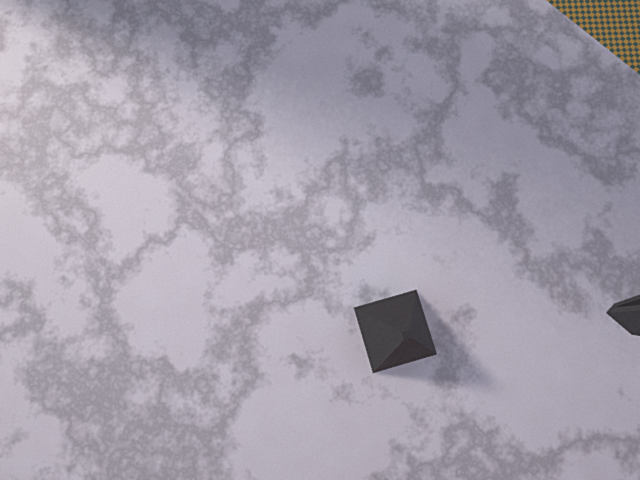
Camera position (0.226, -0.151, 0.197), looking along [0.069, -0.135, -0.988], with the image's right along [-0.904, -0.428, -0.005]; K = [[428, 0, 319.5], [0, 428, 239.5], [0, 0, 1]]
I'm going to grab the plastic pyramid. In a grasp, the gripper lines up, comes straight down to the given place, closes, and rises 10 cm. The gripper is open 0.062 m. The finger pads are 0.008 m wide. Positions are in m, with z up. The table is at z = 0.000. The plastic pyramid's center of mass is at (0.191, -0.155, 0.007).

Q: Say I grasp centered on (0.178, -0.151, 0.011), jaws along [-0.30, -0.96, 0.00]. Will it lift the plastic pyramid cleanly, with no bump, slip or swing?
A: No
